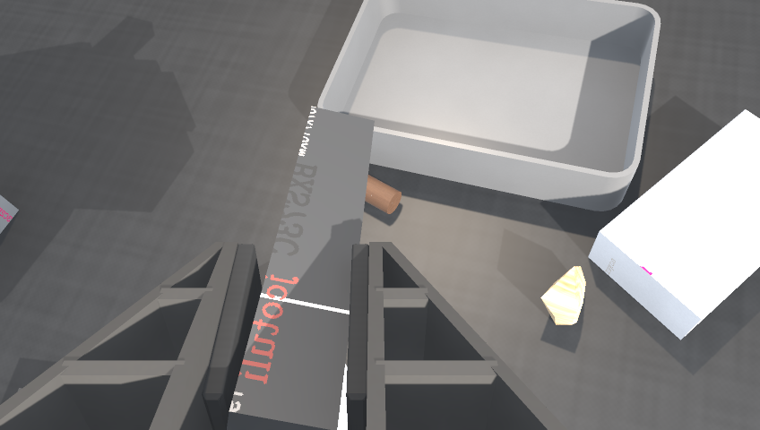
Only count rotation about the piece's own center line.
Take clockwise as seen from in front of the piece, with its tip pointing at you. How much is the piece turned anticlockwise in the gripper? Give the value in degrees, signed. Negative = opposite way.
+13
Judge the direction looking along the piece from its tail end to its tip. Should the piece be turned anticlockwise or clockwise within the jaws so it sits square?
Anticlockwise
